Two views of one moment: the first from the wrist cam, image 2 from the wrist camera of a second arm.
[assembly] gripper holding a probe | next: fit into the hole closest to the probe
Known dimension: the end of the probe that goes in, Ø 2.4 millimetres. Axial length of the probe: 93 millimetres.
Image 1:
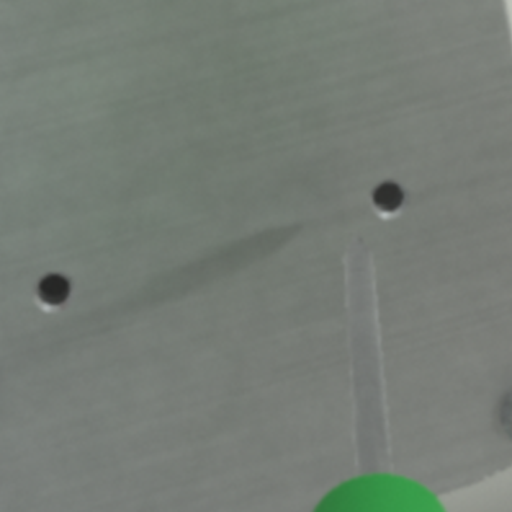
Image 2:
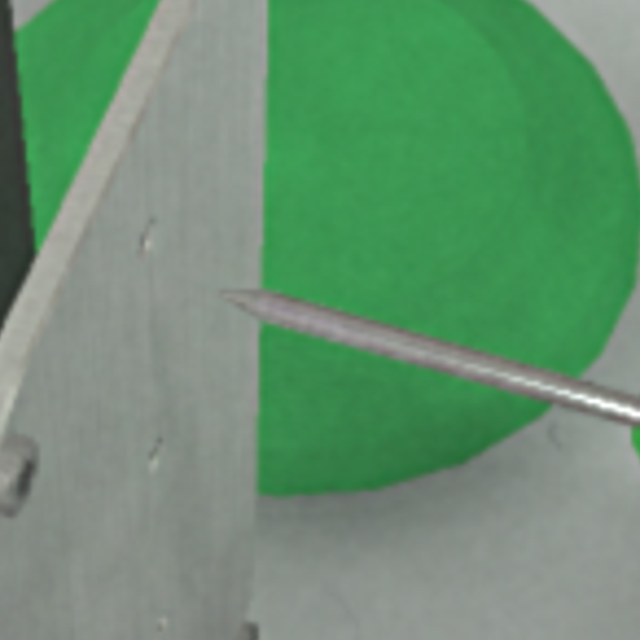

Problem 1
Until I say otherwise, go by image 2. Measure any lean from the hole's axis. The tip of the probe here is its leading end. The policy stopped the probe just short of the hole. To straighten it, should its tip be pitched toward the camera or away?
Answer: Its tip should be pitched away from the camera.

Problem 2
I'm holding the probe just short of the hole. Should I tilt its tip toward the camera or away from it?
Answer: Away from the camera.

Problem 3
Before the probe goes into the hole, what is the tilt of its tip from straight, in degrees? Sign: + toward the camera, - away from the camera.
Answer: +14°

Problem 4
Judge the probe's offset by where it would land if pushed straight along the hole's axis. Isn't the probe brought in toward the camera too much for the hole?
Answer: No

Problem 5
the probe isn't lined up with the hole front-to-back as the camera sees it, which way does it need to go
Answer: forward, toward the camera

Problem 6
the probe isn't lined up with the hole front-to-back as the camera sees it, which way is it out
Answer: back, away from the camera

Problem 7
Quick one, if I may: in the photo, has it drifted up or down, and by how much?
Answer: Down, 2 mm

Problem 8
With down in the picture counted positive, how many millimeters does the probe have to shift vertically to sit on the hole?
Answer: -2 mm

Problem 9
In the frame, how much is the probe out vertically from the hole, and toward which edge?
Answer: 2 mm, toward the bottom edge
